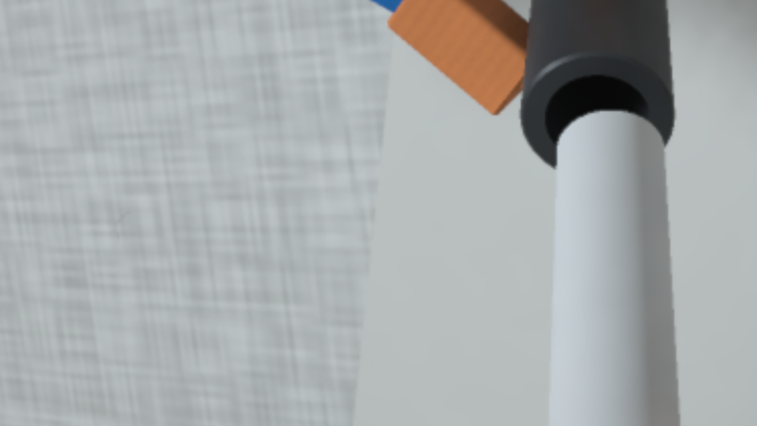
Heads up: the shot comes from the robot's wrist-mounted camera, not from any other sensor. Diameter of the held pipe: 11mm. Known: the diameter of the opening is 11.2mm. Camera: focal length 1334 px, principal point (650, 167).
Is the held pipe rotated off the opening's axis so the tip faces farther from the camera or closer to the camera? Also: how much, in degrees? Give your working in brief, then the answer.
If it were straight, the held pipe would be seen about 35° from end-on
It's seen about 42° from end-on
Its tail end leans 42 - 35 = 7° farther from the camera, so its tip points closer to the camera
Answer: Closer, 7°

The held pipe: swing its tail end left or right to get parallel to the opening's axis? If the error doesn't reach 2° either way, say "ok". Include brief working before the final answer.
Tip at (610, 151)
30 mm back along its center line: (613, 385)
If it were straight, that would be at (610, 356)
The difference has a component of 3.4 px right
At about 11.78 px/mm, that's 3.4 / 11.78 = 0.3 mm
Its tail end leans asin(0.3 / 30) = 1° that way, so its tip points left
Answer: ok
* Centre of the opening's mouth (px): (597, 119)
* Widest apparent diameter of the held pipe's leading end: 107 px
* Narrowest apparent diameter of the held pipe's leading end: 79 px
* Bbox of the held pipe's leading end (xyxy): [557, 110, 664, 190]
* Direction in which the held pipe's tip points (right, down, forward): [-0.03, -0.68, 0.74]
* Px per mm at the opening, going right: 9.5
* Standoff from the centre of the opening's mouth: 5.8 mm
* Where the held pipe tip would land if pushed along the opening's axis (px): (610, 120)
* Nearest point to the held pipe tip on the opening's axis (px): (597, 151)
